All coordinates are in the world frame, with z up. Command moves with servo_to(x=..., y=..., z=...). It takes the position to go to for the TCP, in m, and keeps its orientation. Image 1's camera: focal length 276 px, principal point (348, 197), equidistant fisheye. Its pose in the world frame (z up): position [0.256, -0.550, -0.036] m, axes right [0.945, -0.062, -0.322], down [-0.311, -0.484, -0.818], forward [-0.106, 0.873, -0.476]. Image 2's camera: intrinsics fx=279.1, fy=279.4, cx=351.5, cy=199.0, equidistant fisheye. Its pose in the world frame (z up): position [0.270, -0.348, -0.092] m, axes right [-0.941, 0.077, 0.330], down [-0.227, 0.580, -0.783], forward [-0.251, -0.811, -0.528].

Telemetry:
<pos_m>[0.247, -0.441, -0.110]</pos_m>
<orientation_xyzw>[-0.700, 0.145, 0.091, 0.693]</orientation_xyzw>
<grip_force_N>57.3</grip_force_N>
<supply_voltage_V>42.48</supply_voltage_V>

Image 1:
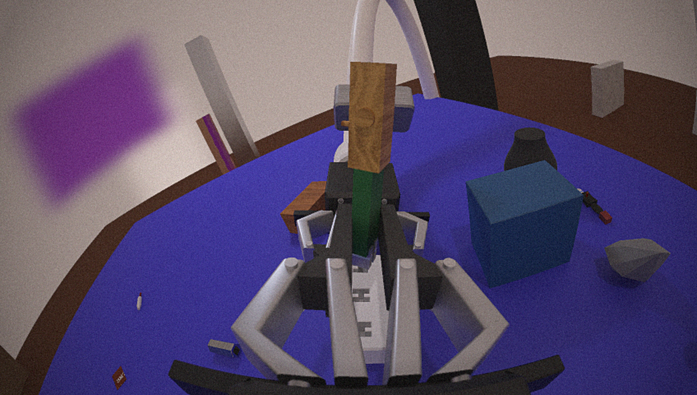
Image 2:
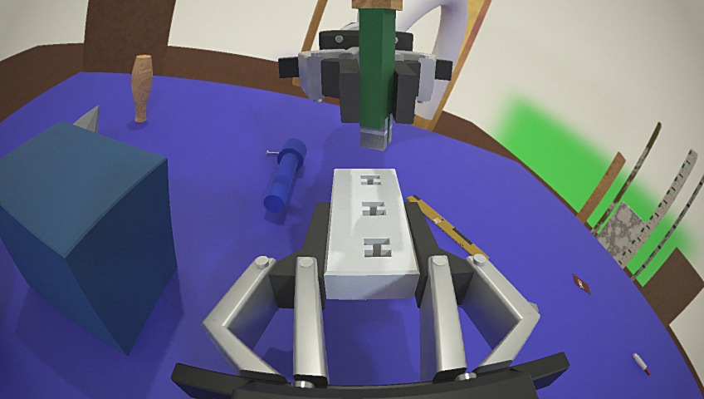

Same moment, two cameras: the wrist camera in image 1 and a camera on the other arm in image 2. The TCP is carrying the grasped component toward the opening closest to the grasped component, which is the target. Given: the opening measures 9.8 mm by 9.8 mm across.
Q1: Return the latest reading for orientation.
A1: [-0.700, 0.145, 0.091, 0.693]
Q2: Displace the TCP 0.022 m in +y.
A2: servo_to(x=0.247, y=-0.419, z=-0.110)
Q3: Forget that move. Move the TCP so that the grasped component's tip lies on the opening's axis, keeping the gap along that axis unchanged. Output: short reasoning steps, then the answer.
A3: Now at [0.247, -0.441, -0.110]
Move by [0.000, 0.003, 0.000]
x: 0.247 + 0.000 = 0.247
y: -0.441 + 0.003 = -0.438
z: -0.110 + 0.000 = -0.110
Final answer: servo_to(x=0.247, y=-0.438, z=-0.110)
